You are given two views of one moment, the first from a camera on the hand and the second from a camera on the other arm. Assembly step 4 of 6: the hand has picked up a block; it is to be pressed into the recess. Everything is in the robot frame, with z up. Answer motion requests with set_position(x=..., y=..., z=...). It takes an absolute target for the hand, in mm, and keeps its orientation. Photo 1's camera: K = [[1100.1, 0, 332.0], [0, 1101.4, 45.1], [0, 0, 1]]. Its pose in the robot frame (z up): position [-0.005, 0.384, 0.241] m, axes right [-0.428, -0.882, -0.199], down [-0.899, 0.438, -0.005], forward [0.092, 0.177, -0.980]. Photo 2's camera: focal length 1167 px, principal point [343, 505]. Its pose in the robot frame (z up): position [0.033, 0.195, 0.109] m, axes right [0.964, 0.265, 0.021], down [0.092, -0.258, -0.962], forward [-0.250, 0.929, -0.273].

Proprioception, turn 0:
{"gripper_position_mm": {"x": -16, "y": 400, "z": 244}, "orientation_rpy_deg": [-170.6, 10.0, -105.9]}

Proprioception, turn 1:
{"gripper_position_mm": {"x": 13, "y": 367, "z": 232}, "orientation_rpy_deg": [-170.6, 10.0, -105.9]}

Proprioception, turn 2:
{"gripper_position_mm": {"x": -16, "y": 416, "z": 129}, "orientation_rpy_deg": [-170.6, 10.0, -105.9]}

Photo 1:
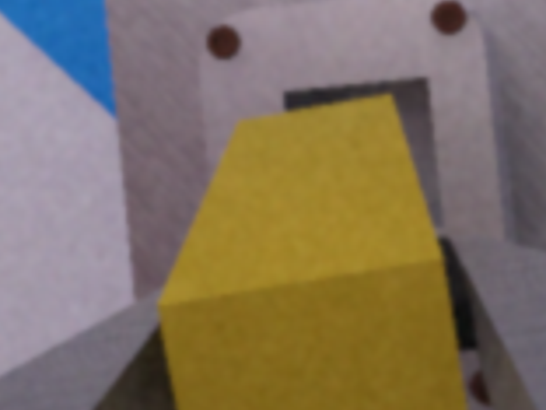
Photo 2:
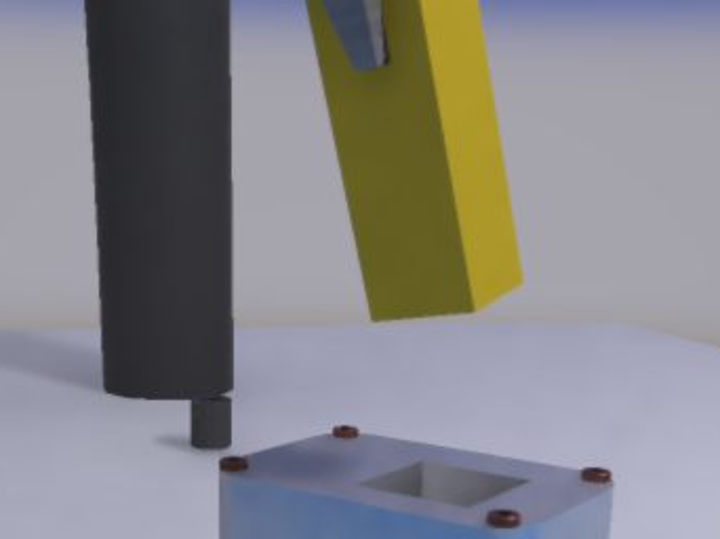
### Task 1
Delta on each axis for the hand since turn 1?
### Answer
{"x": -29, "y": 49, "z": -103}
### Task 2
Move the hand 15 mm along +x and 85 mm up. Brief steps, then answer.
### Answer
Now at {"x": -16, "y": 416, "z": 129}
Move by {"x": 15, "y": 0, "z": 85}
x: -16 + 15 = -1
y: 416 + 0 = 416
z: 129 + 85 = 214
Answer: set_position(x=-1, y=416, z=214)
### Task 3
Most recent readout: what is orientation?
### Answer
[-170.6, 10.0, -105.9]
